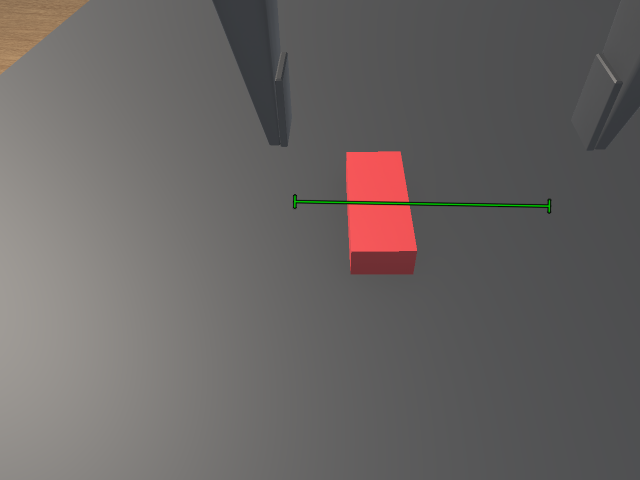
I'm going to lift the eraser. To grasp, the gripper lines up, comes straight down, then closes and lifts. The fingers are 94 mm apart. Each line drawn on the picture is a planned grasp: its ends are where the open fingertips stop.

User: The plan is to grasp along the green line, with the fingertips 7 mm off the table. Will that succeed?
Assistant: Yes.
